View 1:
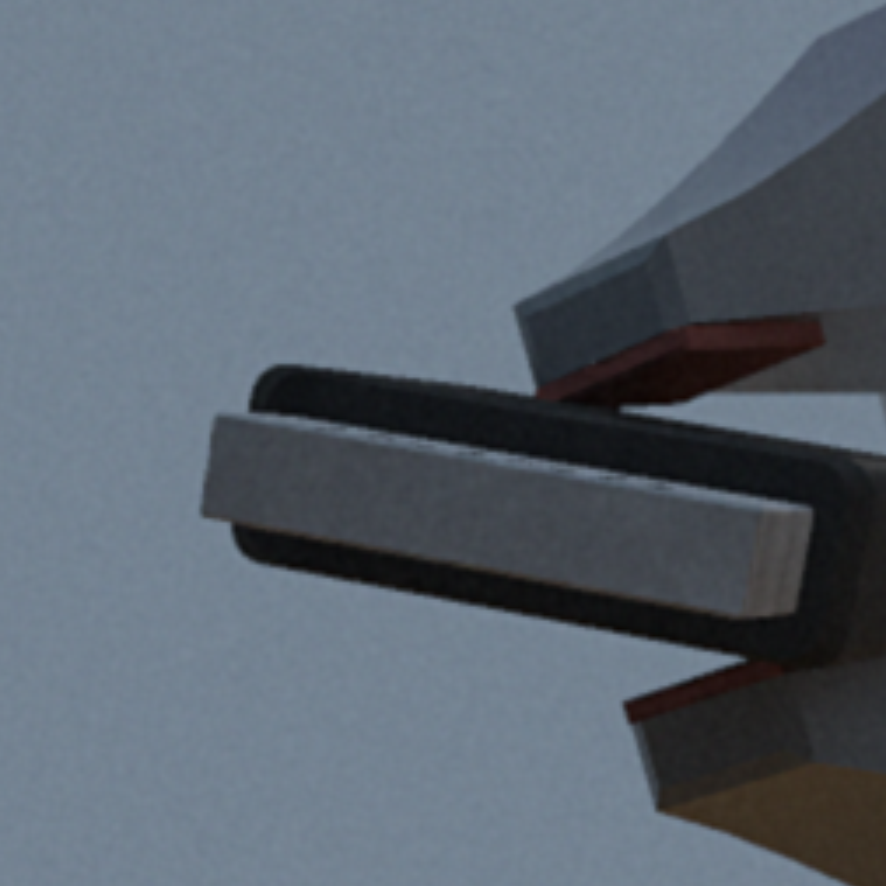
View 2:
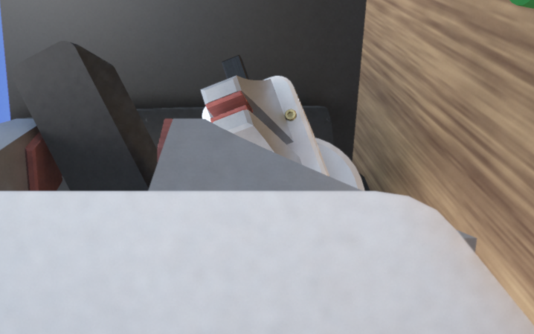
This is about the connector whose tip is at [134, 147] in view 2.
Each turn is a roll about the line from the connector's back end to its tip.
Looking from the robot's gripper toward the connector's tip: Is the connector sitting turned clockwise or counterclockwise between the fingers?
Counterclockwise

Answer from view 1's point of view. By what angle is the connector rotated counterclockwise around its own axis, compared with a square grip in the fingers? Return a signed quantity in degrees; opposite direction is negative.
-28

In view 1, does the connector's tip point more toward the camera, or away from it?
Toward

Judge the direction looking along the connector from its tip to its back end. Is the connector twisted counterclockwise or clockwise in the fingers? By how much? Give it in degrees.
28° clockwise
